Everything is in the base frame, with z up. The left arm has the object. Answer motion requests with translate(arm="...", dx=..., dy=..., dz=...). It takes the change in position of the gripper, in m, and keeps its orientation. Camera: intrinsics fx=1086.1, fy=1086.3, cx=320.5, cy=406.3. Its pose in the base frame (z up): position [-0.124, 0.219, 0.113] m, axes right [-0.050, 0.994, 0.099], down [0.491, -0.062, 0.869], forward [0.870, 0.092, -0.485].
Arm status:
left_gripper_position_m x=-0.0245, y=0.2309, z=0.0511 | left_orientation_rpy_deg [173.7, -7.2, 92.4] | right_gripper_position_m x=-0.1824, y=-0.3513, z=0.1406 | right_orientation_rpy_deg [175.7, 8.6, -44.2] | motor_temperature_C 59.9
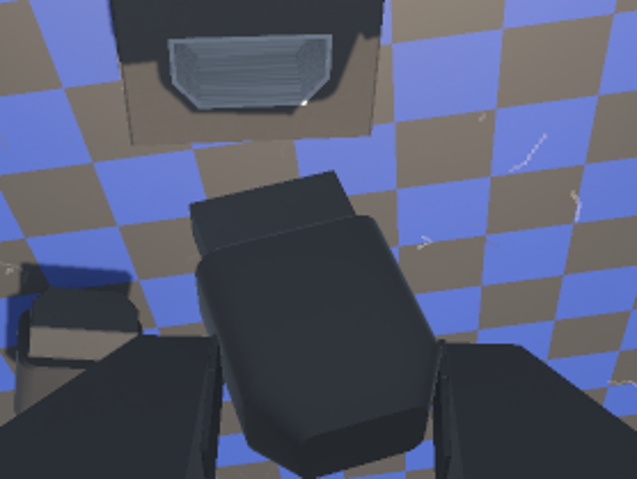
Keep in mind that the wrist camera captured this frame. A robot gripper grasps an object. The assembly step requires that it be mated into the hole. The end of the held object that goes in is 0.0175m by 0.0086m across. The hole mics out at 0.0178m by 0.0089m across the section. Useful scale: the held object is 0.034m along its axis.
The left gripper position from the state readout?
x=-0.0245, y=0.2309, z=0.0511
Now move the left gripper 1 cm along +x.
translate(arm="left", dx=0.0100, dy=0.0000, dz=0.0000)
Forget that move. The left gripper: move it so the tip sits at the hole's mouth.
translate(arm="left", dx=-0.0072, dy=-0.0003, dz=-0.0154)
